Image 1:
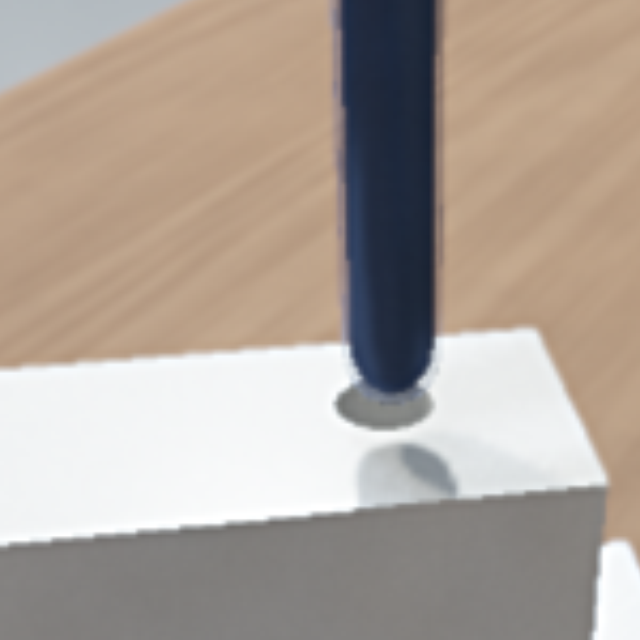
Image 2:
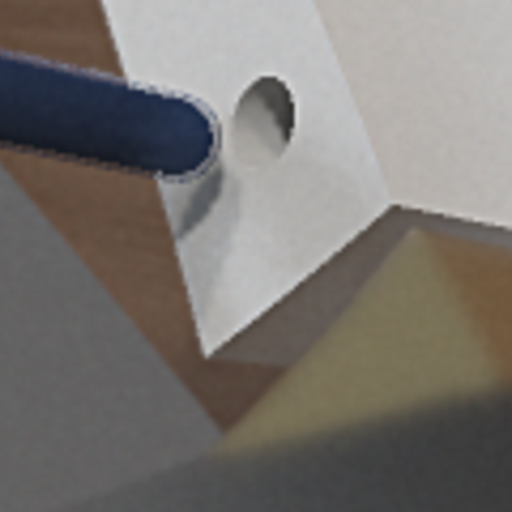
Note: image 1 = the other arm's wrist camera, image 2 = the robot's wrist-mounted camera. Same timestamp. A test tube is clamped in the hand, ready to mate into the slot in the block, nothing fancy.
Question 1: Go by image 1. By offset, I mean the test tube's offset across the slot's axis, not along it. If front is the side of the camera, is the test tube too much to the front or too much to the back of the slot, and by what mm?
Too much to the front, 4 mm.
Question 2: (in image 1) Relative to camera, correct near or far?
Far
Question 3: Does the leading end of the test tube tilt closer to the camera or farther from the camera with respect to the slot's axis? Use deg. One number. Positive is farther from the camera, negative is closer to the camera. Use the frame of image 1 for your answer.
0
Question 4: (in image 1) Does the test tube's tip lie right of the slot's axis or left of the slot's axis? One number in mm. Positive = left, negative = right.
-1
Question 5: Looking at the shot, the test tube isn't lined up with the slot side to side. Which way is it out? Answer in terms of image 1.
Right
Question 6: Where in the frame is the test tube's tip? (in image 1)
(392, 395)
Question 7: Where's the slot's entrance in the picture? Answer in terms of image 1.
(384, 403)
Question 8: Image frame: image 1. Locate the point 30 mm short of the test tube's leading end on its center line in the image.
(388, 60)
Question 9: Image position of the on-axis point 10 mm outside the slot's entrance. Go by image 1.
(382, 305)
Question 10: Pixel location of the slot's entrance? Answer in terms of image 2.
(262, 123)
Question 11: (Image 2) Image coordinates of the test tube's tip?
(209, 144)
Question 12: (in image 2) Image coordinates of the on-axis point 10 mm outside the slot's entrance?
(187, 106)
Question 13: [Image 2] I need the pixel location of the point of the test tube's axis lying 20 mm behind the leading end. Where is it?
(48, 109)
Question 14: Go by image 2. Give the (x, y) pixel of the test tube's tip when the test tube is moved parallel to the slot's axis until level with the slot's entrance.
(235, 149)
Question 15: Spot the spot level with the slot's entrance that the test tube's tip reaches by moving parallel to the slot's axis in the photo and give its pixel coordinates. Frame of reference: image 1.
(392, 429)
